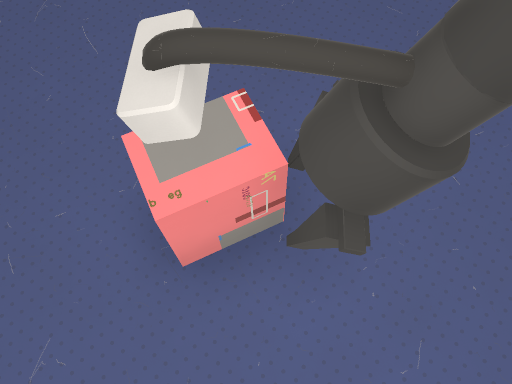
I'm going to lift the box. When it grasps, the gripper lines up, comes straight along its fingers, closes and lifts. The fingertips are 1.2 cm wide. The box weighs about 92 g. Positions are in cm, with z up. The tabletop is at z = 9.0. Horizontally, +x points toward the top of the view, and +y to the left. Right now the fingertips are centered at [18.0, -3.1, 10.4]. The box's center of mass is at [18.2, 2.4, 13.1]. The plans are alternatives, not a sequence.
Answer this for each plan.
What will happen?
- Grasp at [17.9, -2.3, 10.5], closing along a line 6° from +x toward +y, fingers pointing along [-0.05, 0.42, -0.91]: It slips out as the fingers close.
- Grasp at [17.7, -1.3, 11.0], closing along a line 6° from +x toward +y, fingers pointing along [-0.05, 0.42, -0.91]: A finger hits the box on the way in.
